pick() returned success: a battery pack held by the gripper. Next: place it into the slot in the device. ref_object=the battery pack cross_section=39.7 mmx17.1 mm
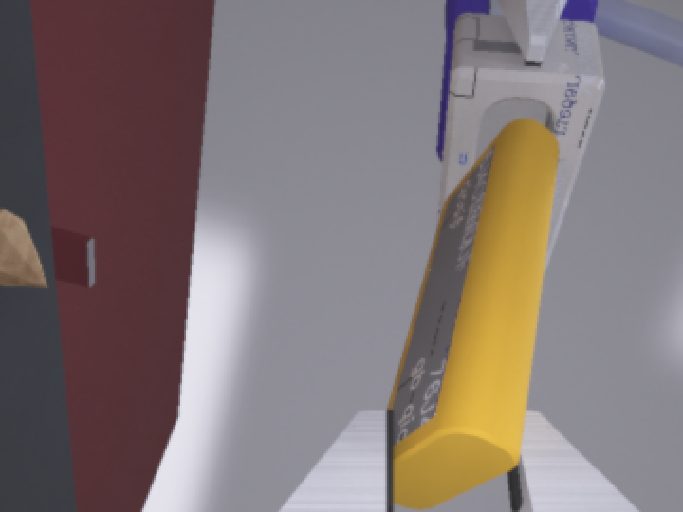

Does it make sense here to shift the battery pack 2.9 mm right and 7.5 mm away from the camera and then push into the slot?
Not yet. Tilt the battery pack's tail end 7 deg right, pivoting on its tip. Roll it 28 deg counterclockwise, as seen from its tail end. Then make that move, and push it straight in.
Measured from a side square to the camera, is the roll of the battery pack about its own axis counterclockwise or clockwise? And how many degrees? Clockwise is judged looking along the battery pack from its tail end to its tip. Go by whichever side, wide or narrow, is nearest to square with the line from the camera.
27 deg clockwise
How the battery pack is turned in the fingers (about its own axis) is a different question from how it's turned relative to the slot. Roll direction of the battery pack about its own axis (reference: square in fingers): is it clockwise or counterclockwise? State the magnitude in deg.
29 deg clockwise
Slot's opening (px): (507, 175)
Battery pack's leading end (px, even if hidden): (497, 181)
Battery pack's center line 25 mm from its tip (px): (484, 240)
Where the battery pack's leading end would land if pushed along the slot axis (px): (497, 152)
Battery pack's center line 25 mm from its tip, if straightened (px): (496, 242)
